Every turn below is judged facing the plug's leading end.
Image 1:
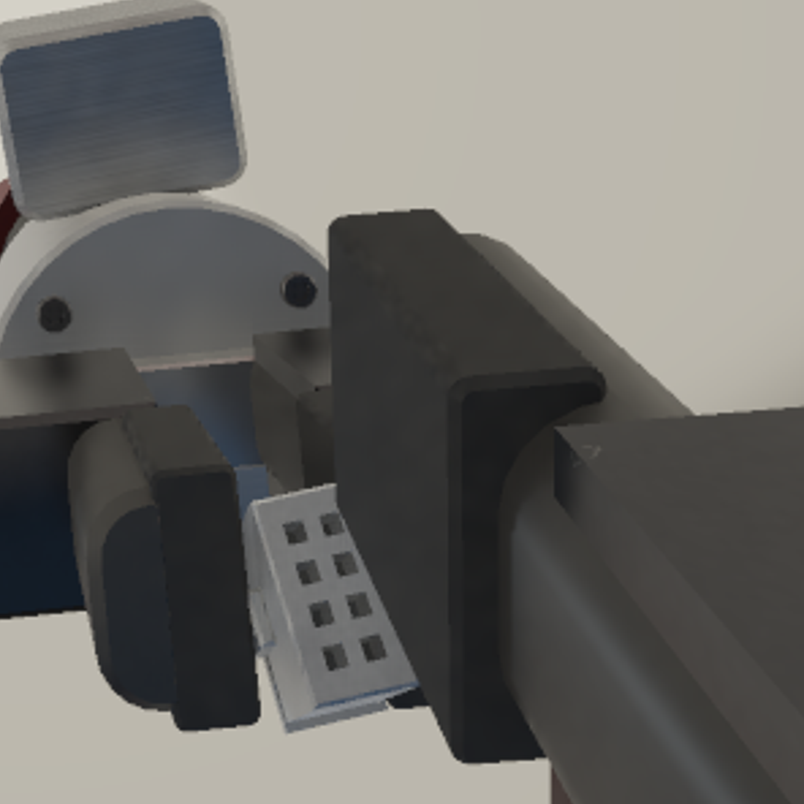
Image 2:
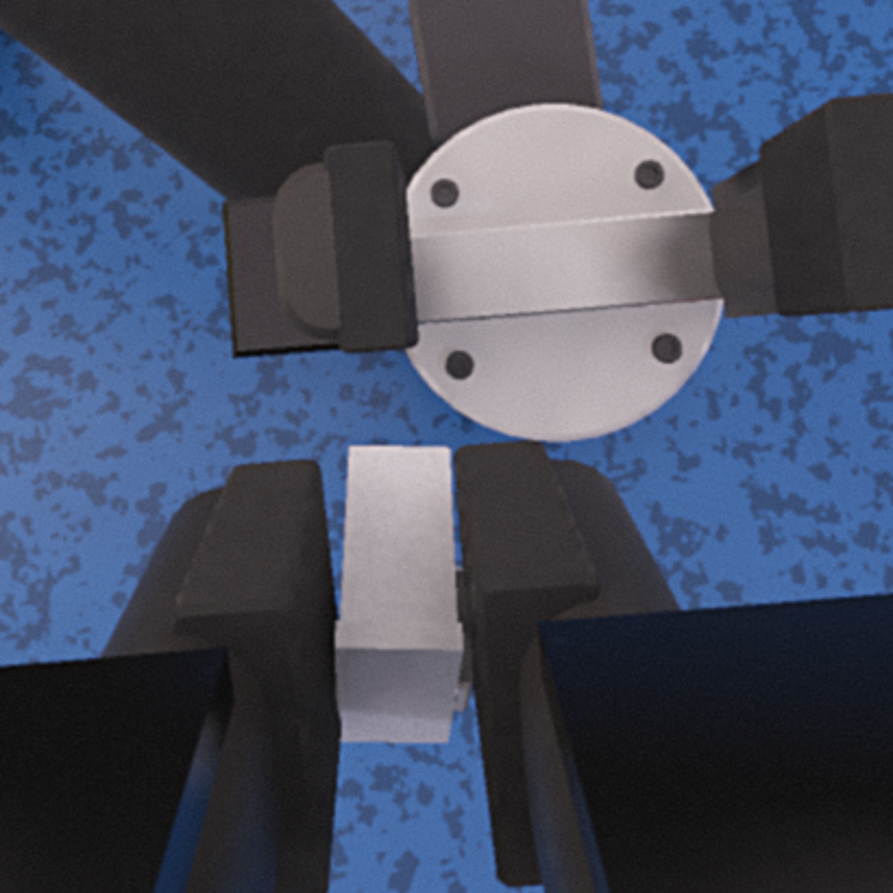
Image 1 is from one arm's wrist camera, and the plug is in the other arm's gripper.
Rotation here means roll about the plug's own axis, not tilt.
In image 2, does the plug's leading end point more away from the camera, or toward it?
Away
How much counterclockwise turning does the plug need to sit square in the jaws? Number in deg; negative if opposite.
-6
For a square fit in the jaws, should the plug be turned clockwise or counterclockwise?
Clockwise
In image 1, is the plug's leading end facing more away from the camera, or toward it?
Toward
